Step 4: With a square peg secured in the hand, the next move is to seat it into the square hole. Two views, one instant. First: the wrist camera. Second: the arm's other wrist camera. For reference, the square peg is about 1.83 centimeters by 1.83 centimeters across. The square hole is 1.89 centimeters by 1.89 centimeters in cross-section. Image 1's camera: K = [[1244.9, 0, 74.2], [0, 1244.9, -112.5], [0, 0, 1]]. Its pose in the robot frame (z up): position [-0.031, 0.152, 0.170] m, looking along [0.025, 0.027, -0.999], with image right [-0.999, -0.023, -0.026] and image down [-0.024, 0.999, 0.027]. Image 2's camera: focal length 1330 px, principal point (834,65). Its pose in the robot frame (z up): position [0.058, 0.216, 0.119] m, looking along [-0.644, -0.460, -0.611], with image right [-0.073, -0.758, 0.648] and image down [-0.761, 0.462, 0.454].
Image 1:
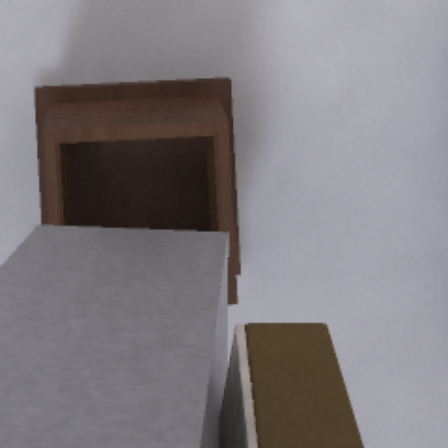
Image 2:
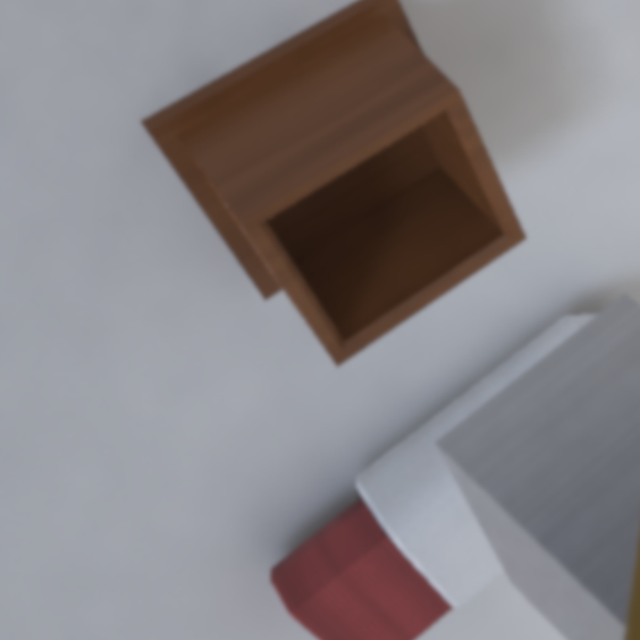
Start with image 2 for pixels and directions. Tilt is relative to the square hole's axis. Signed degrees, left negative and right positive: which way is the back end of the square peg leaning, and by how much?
+7°

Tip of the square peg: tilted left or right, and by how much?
Left by 7°

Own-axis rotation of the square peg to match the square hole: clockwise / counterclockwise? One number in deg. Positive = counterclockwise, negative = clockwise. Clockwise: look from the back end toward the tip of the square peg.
+3

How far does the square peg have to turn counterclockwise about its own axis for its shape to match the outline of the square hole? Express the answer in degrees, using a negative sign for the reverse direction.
+3

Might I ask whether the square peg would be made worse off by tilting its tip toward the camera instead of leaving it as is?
No

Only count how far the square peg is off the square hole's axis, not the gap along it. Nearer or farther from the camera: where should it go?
farther

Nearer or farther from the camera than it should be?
nearer
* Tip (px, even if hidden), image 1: (132,322)
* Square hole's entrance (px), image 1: (140,217)
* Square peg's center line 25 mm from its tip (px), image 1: (99,412)
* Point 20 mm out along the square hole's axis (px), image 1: (145,271)
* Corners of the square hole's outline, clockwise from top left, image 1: (59,144), (213,136), (221,290), (67,296)
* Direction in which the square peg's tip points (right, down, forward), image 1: [0.15, 0.07, 0.99]
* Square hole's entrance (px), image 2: (397,231)
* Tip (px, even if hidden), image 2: (560,433)
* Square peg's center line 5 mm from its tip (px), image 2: (595,463)
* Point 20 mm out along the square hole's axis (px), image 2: (497,350)
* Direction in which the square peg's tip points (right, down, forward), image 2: [-0.70, -0.31, 0.64]
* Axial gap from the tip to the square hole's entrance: 32.6 mm
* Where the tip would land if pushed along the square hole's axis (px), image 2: (384,224)
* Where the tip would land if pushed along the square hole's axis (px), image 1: (127,222)
